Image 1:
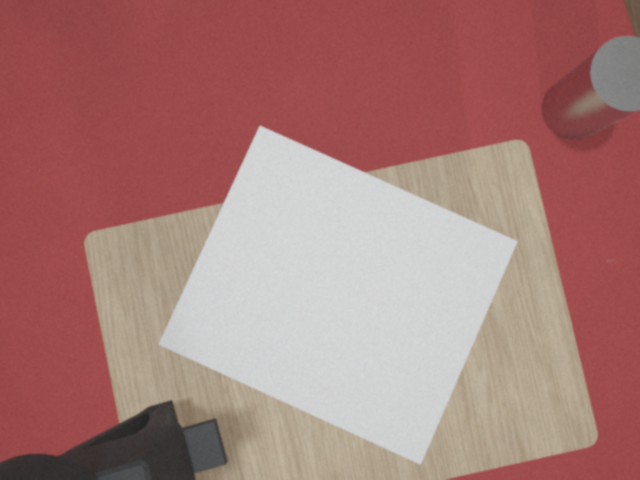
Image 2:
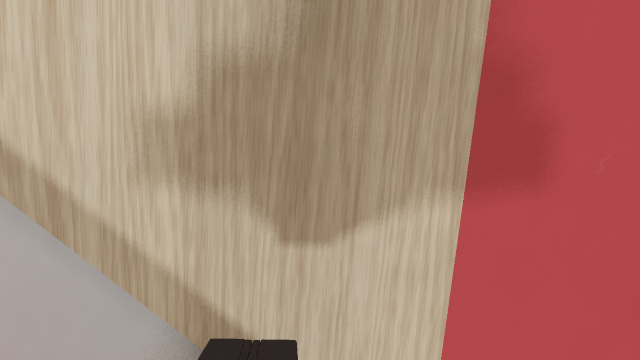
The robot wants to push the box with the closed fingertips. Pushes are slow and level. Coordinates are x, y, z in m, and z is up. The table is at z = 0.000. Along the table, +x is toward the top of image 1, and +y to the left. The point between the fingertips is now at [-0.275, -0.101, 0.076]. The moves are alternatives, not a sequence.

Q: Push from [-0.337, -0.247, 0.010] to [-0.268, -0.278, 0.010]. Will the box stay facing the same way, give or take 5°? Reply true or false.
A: false

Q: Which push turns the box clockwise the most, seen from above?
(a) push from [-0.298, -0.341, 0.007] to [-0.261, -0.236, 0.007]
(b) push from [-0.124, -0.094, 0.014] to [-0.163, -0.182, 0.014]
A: (a)

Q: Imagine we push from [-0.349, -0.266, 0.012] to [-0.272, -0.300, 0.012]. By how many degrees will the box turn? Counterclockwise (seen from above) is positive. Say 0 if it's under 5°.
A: 14
